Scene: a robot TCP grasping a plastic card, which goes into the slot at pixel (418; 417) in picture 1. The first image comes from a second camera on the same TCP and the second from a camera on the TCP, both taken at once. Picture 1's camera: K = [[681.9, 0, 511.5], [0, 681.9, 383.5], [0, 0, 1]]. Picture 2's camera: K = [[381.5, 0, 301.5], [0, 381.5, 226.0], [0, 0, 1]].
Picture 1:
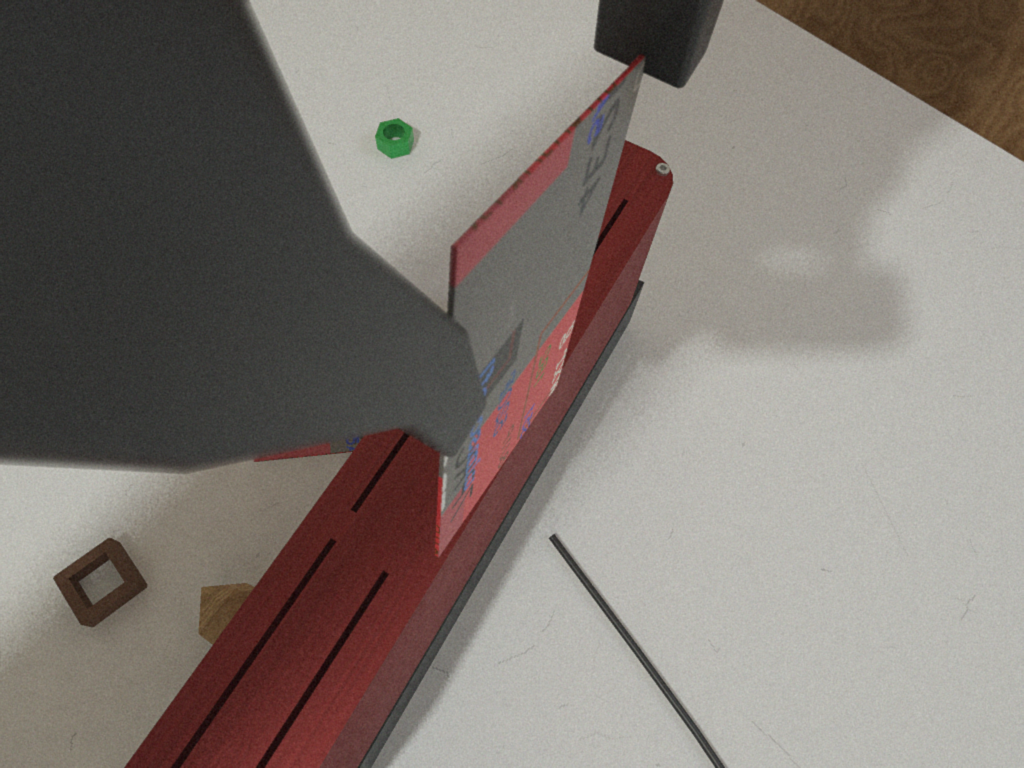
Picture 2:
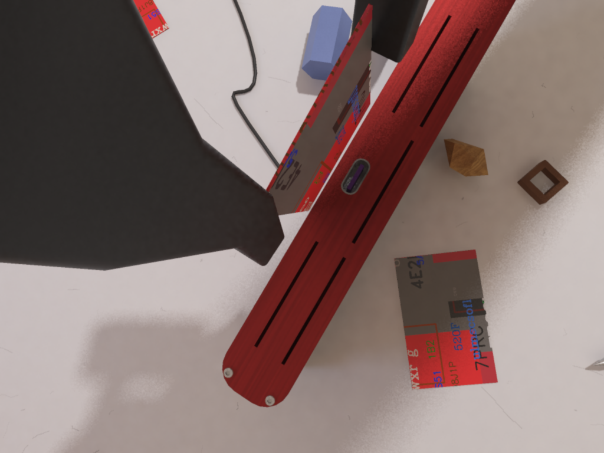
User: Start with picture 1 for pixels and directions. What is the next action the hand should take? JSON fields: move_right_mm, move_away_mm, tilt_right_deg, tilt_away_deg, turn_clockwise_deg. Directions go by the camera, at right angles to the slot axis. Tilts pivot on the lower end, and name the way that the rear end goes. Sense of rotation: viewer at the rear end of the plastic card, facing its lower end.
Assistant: {"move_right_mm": -18.8, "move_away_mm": 16.1, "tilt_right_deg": -5, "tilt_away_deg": -10, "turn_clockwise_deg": -1}
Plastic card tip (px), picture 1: [501, 462]
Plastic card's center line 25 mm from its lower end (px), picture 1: [513, 400]
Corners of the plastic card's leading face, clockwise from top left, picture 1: [551, 387], [554, 389], [441, 552], [438, 550]
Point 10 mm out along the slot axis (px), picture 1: [414, 400]
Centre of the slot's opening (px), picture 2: [383, 191]
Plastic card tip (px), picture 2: [338, 158]
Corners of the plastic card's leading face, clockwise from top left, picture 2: [366, 106], [368, 107], [310, 208], [308, 207]
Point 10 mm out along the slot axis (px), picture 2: [385, 186]
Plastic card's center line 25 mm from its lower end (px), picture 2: [333, 151]
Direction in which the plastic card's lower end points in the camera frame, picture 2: [0.17, -0.06, 0.98]
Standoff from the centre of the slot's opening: 6.8 mm
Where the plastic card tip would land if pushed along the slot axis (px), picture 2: [338, 162]
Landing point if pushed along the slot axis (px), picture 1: [501, 472]

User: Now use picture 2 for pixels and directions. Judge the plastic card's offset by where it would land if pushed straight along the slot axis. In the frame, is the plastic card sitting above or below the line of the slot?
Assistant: Above

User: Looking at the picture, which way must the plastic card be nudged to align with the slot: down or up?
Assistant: Down
